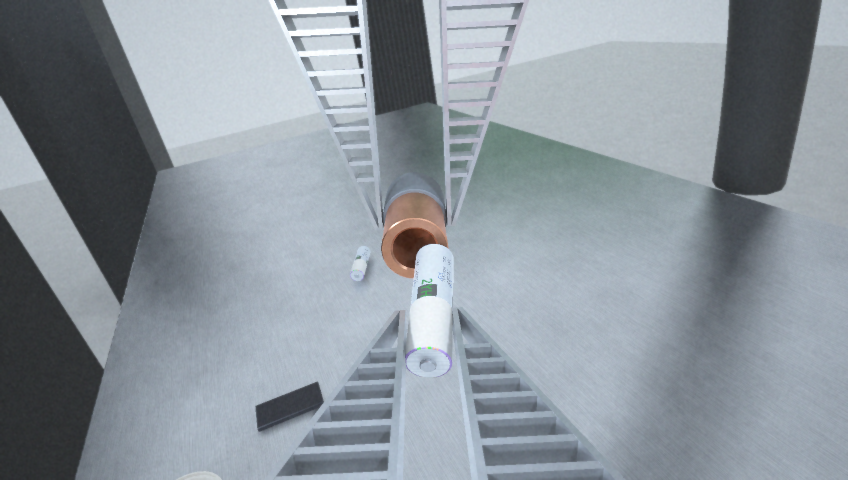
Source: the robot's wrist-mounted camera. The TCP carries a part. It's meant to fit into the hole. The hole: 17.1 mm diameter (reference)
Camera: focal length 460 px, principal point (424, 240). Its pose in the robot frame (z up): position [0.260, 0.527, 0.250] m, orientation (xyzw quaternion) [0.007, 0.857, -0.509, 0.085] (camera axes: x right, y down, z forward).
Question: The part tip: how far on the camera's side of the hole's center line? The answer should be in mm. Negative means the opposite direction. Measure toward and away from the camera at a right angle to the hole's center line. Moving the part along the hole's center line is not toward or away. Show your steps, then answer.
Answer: Tip at (434, 258), hole at (414, 249)
Gap along the axis ≈ 2.8 mm
Pushed straight in, it lands at (434, 255)
Its miss has a component of 6.4 px away from the camera
Scale that way ≈ 2.33 px/mm
Offset = 6.4 / 2.33 = 2.7 mm
=> -2.7

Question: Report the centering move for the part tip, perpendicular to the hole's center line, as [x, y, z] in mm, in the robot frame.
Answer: [7.2, 0.5, 3.6]

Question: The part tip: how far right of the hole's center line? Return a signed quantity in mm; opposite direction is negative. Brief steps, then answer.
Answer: Tip at (434, 258), hole at (414, 249)
Gap along the axis ≈ 2.8 mm
Pushed straight in, it lands at (434, 255)
Its miss has a component of 19.5 px right
Scale that way ≈ 2.58 px/mm
Offset = 19.5 / 2.58 = 7.6 mm
=> 7.6

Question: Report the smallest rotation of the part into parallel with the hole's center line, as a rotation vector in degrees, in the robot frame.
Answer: [11, 1, 6]

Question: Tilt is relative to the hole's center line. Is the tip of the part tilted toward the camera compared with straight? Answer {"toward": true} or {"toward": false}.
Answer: {"toward": true}

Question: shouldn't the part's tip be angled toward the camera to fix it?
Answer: no

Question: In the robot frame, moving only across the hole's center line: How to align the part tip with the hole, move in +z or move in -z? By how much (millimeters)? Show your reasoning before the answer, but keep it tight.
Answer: Move right ≈ -7.5 mm, along [-0.99, -0.10, -0.11]
Move away from the camera ≈ -2.7 mm, along [0.10, 0.08, -0.99]
z: -7.5 × -0.11 + -2.7 × -0.99 = 3.5 mm
=> 3.5 mm +z

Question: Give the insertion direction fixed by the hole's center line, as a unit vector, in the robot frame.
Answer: [0.10, -0.99, -0.07]

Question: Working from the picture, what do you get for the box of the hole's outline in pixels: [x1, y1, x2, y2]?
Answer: [392, 229, 436, 269]

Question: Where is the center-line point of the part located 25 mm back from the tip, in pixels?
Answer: (431, 304)

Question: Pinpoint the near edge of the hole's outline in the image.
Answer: (413, 229)

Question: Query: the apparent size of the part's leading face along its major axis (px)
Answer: 37

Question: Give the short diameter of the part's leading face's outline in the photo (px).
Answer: 29

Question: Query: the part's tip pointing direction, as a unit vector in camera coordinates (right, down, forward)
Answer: [0.06, -0.59, 0.80]

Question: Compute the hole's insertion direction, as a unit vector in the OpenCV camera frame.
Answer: [-0.02, -0.41, 0.91]
